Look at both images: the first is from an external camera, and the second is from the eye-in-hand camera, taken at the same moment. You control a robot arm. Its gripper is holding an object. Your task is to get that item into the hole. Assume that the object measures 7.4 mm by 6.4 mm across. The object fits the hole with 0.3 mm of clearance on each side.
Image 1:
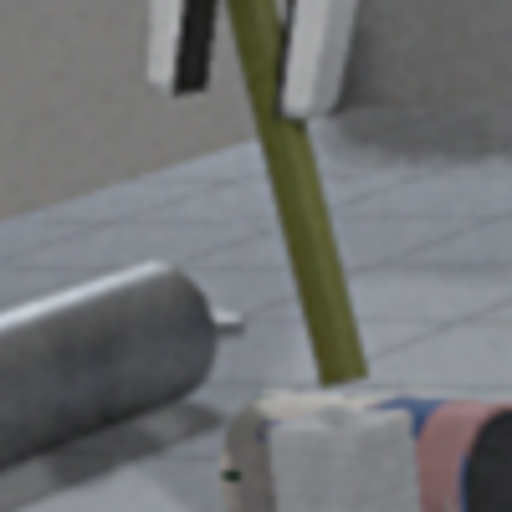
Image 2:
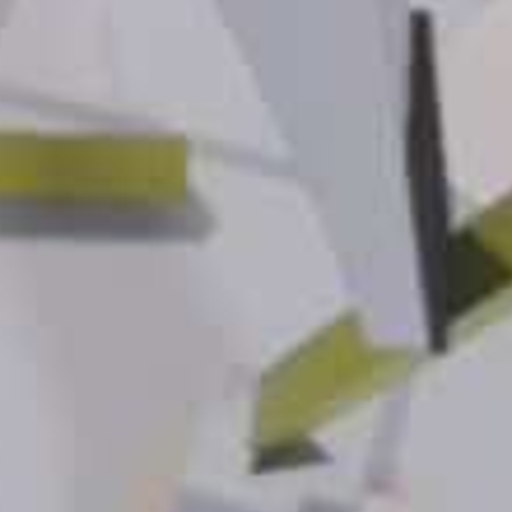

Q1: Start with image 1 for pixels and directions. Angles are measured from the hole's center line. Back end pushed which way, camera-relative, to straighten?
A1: Toward the camera.

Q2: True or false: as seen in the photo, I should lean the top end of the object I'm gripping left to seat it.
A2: False

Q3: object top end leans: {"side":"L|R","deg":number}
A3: {"side":"L","deg":8}

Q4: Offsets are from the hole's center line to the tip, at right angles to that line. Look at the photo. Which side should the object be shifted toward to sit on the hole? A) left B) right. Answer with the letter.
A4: A

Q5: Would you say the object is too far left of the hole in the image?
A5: No

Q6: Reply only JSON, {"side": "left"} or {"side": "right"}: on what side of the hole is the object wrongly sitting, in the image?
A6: {"side": "right"}
